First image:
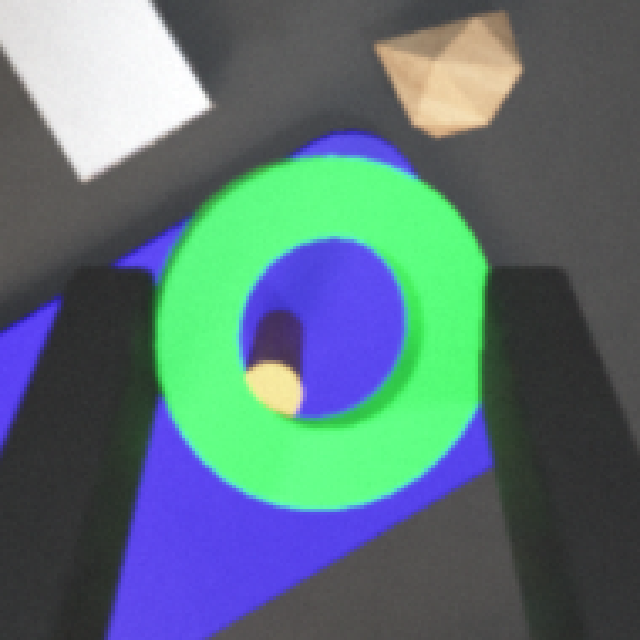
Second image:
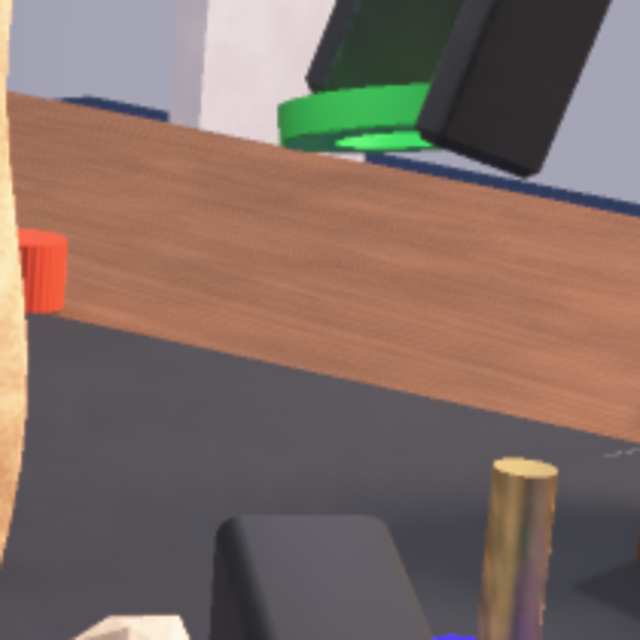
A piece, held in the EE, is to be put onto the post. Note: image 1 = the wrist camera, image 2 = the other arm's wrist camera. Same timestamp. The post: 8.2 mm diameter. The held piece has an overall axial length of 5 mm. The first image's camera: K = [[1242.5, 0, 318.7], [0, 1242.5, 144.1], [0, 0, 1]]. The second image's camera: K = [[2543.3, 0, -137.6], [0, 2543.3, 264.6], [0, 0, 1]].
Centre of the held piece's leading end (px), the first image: (318, 324)
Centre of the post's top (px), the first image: (270, 394)
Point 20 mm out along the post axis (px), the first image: (263, 437)
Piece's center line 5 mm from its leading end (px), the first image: (332, 333)
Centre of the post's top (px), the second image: (525, 467)
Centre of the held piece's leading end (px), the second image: (409, 139)
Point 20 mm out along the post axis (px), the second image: (540, 319)
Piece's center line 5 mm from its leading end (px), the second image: (407, 101)
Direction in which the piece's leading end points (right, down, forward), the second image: [0.03, 1.00, -0.06]
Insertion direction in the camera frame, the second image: [-0.05, 0.98, 0.21]
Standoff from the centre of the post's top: 42 mm
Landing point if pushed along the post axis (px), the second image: (380, 454)
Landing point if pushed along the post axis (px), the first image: (318, 262)
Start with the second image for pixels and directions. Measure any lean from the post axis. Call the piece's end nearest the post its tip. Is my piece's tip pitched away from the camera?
No.
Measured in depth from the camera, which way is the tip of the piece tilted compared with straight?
Toward the camera
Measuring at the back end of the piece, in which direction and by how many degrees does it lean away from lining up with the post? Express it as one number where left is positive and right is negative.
+7.8°
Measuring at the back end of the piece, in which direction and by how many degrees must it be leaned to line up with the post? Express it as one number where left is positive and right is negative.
-7.8°
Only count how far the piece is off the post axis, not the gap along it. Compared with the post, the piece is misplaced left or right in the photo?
Left
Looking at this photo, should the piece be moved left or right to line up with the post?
It should be moved right.
